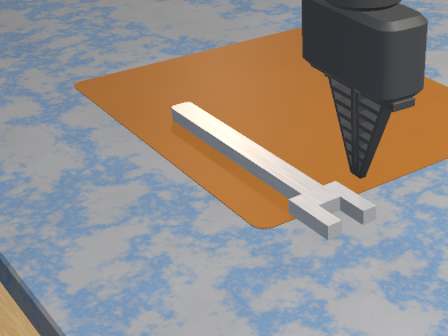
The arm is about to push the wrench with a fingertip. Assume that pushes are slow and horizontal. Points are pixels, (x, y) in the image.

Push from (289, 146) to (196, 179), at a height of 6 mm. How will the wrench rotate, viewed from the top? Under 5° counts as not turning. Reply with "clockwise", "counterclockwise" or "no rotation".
counterclockwise
